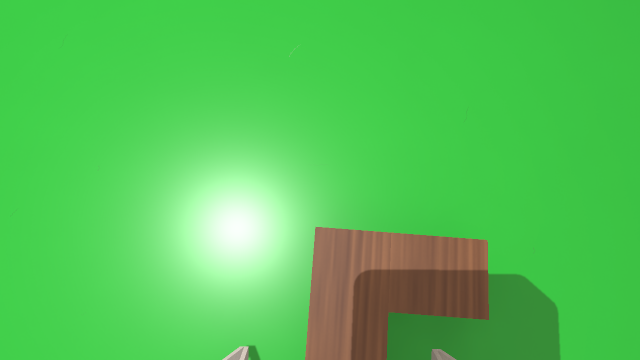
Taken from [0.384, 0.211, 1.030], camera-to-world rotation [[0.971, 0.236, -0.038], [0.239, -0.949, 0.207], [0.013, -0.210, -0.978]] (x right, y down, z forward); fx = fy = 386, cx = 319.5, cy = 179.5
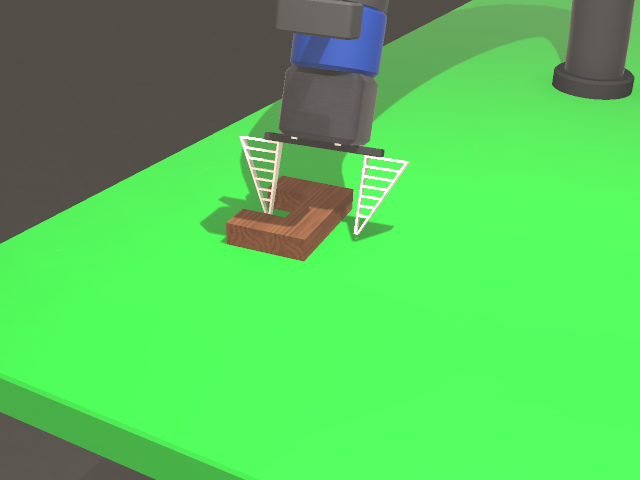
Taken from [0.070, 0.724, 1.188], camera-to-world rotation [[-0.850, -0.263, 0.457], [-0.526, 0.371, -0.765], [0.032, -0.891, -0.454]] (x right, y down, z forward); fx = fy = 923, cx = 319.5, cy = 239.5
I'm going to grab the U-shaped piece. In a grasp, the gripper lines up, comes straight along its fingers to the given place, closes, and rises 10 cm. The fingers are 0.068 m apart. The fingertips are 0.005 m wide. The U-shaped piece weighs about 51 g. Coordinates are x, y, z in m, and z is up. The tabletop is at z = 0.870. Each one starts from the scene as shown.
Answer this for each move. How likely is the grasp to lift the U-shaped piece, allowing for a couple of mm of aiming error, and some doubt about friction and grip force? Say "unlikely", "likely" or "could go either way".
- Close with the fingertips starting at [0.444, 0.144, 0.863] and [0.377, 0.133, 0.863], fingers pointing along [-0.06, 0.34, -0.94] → unlikely
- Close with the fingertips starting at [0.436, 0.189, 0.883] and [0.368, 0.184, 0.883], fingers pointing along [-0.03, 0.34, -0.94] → likely
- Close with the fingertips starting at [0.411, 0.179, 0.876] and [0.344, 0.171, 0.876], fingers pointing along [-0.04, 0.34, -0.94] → unlikely
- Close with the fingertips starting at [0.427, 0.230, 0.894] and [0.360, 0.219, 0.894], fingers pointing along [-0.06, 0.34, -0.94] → unlikely
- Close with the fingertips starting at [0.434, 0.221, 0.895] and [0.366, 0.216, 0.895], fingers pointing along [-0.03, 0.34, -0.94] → unlikely
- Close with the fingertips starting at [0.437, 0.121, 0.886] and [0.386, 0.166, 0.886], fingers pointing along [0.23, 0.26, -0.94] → unlikely
